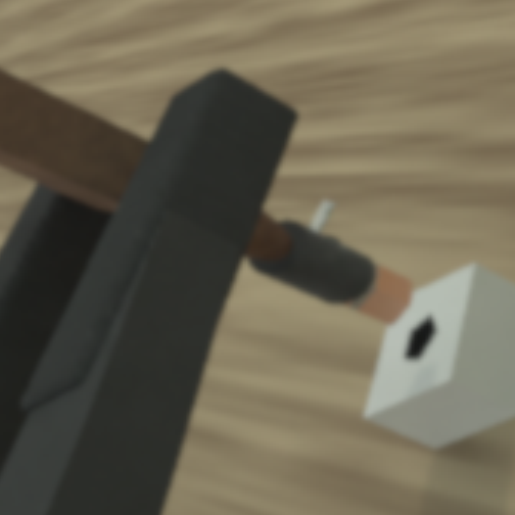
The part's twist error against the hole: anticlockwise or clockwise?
The twist error is clockwise.
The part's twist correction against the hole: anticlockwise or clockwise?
The twist correction is anticlockwise.
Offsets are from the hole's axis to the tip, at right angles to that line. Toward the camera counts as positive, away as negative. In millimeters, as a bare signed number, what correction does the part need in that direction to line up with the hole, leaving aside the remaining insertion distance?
-1.8
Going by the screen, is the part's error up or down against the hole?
The error is up on the screen.
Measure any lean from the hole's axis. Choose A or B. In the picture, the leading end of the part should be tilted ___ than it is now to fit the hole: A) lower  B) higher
A
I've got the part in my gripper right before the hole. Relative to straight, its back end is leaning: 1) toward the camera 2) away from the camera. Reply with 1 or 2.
1
